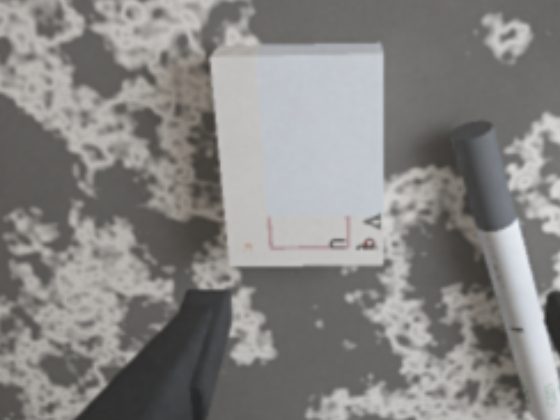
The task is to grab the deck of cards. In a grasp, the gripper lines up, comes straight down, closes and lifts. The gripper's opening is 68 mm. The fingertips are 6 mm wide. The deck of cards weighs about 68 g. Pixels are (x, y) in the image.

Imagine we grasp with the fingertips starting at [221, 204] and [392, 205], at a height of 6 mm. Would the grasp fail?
No
